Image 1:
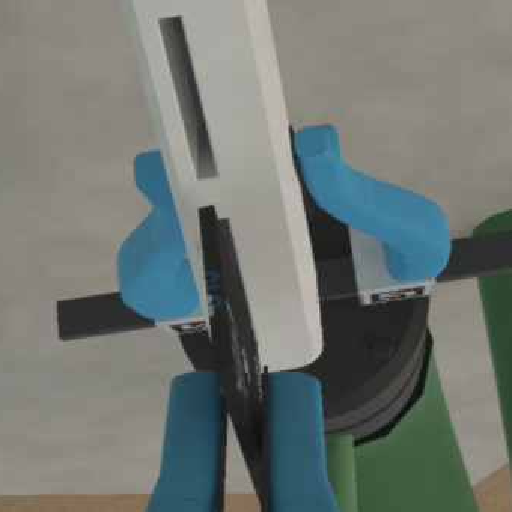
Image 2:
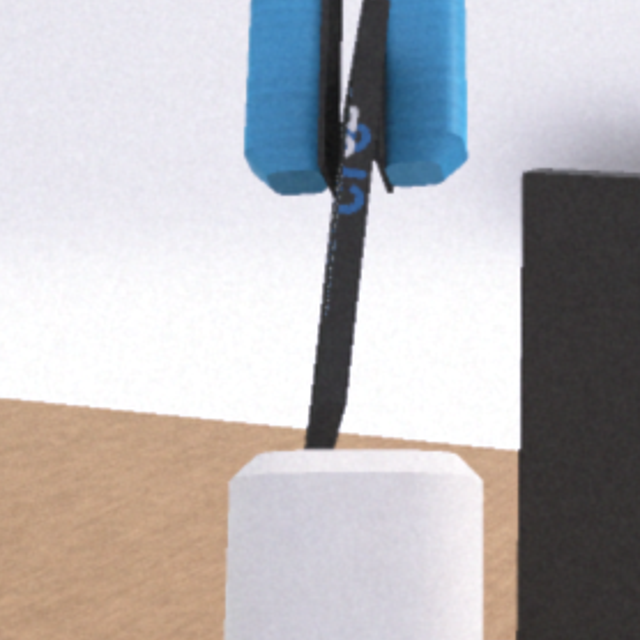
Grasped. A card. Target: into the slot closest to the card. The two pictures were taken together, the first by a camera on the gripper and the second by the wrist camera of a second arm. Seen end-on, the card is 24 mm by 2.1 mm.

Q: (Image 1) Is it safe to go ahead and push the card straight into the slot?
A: No. Swing the card's back end 4 degrees to the left and 6 degrees further from the camera, pivoting on its leading end. Roll it 4 degrees clockwise, as seen from its back end. Move the card 1 mm to the right and 6 mm further from the camera. Then slide it straight in.
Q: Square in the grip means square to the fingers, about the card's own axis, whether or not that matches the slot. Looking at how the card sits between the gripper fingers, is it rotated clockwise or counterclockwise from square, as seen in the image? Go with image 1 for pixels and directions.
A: Counterclockwise
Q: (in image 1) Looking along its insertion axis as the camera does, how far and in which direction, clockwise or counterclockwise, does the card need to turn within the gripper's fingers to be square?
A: It needs to turn 15° clockwise in the fingers.
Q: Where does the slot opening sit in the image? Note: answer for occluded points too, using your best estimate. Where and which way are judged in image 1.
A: (233, 287)
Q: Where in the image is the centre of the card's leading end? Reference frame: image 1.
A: (228, 276)
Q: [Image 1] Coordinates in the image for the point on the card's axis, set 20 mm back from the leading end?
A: (240, 375)
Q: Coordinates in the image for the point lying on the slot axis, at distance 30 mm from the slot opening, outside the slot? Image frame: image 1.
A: (236, 459)
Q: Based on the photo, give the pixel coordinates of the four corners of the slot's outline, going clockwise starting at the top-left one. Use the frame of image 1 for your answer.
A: (207, 222), (227, 219), (257, 347), (238, 350)
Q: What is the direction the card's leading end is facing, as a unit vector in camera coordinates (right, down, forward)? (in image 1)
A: [-0.19, -0.47, 0.86]
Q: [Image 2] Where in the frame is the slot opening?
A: (317, 484)
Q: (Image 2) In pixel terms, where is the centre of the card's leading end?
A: (322, 443)
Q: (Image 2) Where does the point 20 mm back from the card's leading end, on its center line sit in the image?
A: (349, 197)
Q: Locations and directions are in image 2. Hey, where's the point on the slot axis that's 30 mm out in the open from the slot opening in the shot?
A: (325, 91)
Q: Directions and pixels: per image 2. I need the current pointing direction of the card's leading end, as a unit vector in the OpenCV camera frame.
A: [-0.06, 0.94, -0.34]
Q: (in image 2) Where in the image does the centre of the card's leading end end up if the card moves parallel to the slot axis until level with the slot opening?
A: (321, 493)
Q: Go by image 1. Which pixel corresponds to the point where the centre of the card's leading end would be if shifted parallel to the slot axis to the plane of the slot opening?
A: (227, 257)
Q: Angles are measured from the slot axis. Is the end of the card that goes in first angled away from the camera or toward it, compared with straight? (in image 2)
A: toward
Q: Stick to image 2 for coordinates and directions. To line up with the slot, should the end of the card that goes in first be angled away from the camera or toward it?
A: away
